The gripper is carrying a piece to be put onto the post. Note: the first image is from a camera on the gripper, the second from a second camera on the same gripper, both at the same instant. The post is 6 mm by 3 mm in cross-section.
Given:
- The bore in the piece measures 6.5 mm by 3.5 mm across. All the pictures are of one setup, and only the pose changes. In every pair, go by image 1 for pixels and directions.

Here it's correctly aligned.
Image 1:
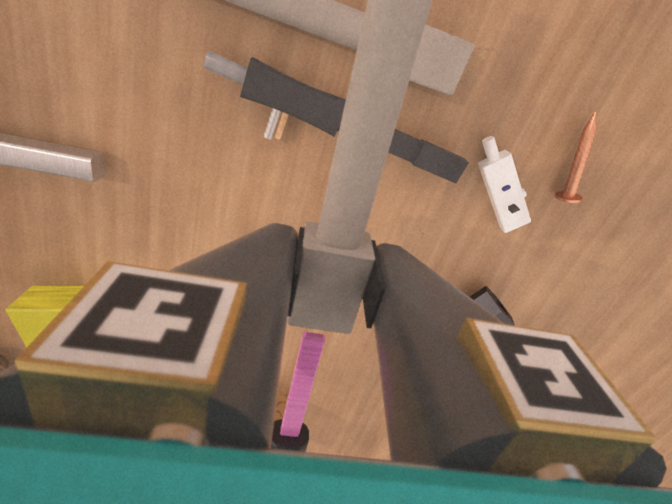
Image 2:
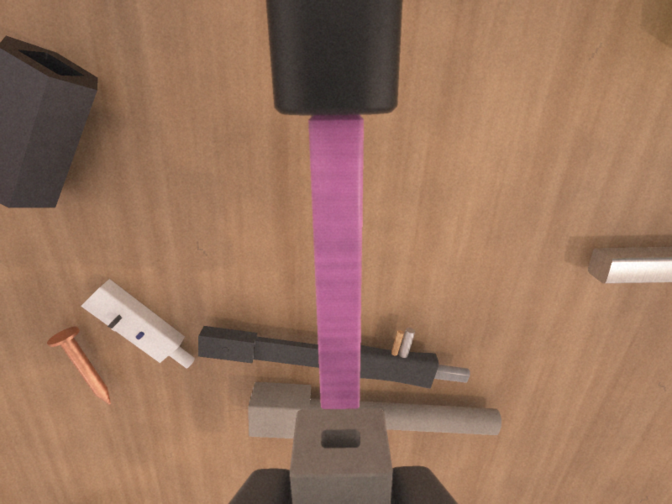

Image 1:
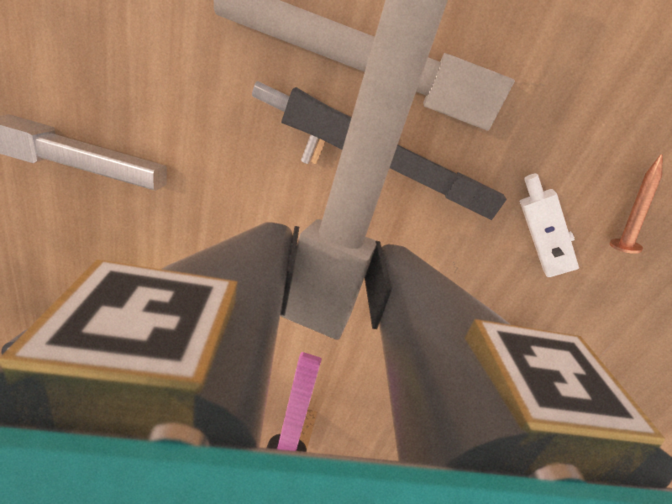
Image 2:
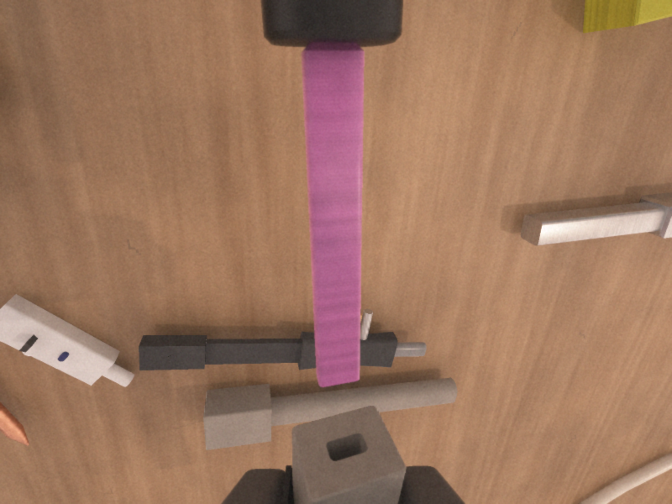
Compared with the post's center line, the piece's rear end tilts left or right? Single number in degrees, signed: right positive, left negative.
3

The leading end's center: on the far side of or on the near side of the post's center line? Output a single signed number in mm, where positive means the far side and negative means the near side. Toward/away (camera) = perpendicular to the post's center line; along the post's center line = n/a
0.1
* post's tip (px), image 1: (310, 356)
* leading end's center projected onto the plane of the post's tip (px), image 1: (306, 355)
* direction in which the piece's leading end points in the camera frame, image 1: [-0.28, 0.87, 0.41]

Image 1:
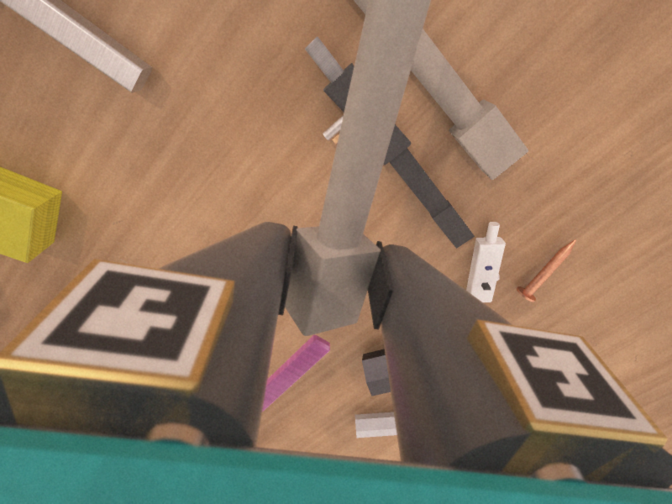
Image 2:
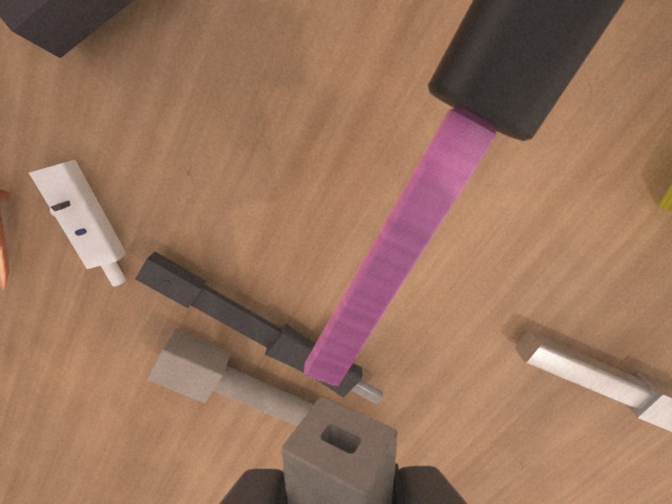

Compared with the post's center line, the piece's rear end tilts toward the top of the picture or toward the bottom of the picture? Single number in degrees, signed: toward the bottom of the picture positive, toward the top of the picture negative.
-23

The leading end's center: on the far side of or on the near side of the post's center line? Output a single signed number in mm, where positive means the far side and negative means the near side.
-5.7
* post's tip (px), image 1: (323, 341)
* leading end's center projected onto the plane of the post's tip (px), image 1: (299, 333)
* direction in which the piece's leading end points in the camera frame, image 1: [-0.22, 0.84, 0.49]

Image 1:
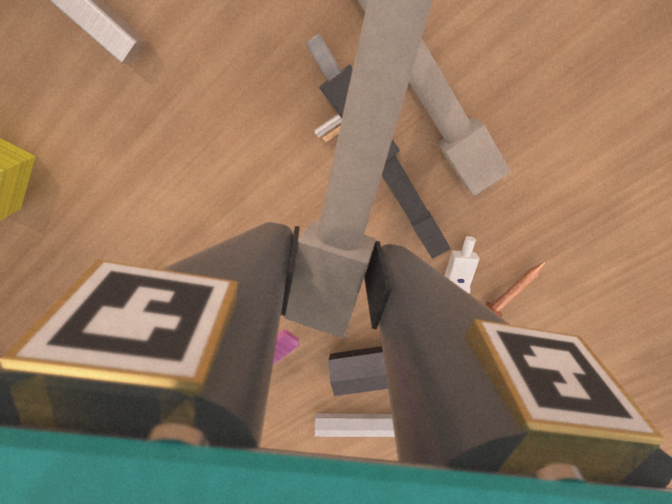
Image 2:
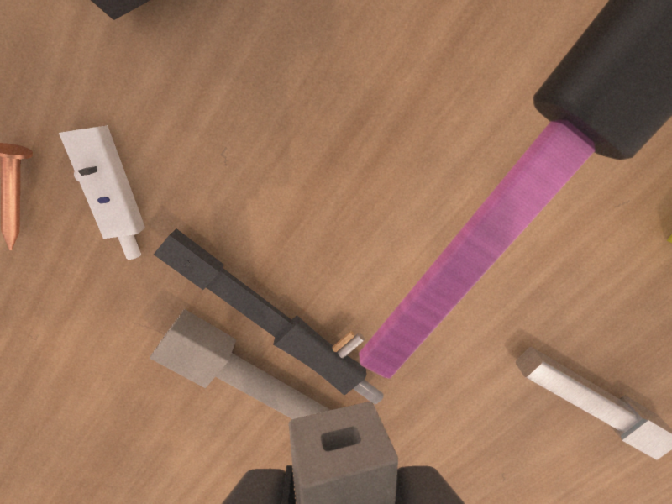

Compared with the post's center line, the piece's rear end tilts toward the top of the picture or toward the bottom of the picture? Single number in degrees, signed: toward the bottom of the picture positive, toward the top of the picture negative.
-29

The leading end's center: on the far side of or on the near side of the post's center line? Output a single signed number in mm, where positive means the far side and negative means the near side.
-3.7
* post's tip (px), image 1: (293, 336)
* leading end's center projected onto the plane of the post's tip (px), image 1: (285, 339)
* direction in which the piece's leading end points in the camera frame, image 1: [-0.22, 0.84, 0.49]
